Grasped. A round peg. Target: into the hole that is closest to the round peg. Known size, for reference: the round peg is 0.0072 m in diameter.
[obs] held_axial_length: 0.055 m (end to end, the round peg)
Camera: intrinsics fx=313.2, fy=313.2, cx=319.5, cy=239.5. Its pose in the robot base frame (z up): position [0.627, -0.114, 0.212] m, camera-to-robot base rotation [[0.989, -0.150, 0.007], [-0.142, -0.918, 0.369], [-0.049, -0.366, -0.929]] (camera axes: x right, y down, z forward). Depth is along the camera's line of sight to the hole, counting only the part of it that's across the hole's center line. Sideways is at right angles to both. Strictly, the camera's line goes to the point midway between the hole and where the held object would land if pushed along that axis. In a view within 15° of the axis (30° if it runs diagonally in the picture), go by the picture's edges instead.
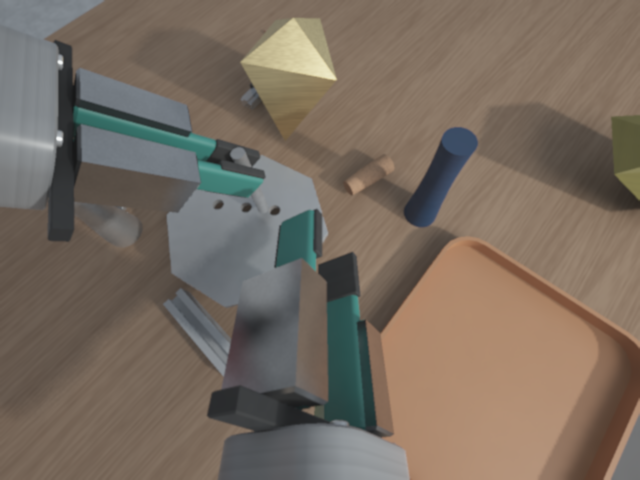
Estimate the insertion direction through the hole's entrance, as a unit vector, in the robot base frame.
[0.00, 0.00, -1.00]
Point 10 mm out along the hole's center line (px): x=271, y=203
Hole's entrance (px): x=274, y=210
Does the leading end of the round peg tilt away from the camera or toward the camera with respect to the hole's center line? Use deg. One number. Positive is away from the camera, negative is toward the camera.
-3
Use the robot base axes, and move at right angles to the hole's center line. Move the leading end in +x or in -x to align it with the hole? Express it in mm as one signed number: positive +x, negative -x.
6.6
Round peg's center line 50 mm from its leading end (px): x=240, y=159
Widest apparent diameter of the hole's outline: 12 px
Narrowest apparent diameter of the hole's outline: 10 px
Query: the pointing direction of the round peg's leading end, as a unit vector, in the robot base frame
[0.01, -0.05, -1.00]
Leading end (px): x=263, y=208
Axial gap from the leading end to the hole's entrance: 5.5 mm
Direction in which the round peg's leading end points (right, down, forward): [0.07, 0.41, 0.91]
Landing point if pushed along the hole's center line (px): x=265, y=212
